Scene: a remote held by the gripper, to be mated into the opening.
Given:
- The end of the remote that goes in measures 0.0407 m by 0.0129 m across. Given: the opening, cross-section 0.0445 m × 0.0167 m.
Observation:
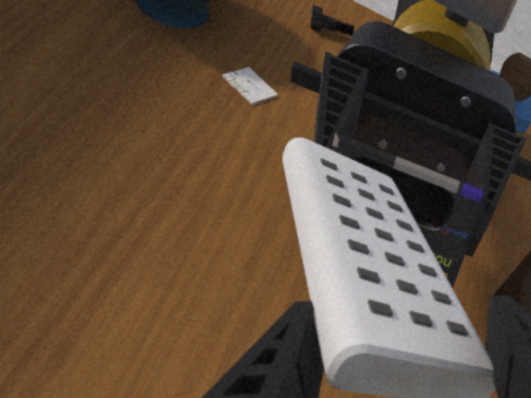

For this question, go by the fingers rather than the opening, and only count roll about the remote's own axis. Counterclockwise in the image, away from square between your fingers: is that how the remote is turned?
No
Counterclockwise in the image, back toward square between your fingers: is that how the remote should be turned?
Yes
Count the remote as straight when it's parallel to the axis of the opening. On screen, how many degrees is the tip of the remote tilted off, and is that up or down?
23°, up
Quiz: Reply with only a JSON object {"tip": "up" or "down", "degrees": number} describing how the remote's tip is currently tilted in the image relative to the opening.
{"tip": "up", "degrees": 23}
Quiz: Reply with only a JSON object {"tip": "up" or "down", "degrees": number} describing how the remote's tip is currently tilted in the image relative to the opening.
{"tip": "up", "degrees": 23}
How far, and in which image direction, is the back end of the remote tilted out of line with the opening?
13° to the right
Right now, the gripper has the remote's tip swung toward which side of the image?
Left
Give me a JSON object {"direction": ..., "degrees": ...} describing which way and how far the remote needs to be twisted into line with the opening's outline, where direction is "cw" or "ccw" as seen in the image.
{"direction": "ccw", "degrees": 7}
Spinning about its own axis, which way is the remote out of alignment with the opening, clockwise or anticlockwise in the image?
It's out clockwise.
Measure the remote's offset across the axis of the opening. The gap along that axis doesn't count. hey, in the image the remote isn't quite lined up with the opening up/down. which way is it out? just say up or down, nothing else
up
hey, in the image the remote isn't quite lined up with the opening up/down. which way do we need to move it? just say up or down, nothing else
down
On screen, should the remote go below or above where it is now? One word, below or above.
below
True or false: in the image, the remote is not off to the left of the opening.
False
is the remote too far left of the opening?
yes
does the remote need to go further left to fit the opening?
no
